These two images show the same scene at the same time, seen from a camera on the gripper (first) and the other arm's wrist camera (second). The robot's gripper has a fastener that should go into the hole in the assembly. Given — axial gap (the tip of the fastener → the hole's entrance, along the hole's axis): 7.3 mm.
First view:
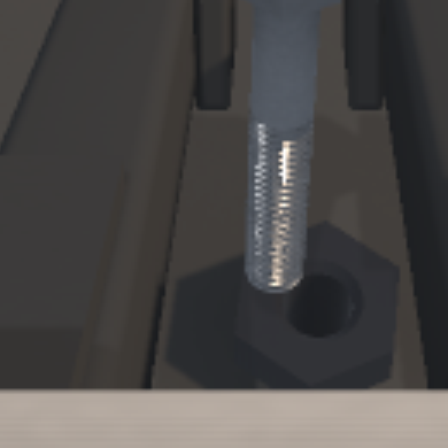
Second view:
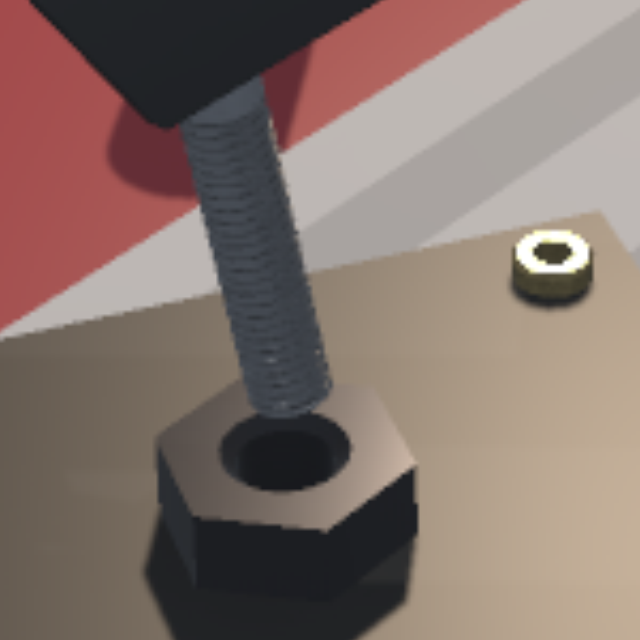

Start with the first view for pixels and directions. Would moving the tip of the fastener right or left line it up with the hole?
right

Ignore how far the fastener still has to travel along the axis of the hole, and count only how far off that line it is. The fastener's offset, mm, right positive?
-4 mm

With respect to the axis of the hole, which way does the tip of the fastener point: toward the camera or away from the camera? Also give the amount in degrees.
toward, 9°

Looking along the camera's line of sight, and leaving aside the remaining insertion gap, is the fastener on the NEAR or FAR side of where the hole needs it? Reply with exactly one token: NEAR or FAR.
NEAR

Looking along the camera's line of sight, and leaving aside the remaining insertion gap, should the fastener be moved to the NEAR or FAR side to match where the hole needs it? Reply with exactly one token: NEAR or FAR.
FAR

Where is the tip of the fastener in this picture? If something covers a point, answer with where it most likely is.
(274,269)

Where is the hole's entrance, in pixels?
(318,300)

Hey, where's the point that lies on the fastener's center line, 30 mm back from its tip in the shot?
(286,12)

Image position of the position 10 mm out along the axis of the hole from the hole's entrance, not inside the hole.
(322,243)

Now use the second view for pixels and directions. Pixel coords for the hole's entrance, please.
(285,450)

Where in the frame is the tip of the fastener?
(291,393)

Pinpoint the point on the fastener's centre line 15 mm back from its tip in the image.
(238,175)

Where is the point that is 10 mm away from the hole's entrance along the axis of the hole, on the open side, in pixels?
(279,313)

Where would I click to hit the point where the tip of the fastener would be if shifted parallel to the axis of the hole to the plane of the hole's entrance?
(294,493)

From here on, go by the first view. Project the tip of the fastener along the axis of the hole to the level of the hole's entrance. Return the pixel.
(272,311)
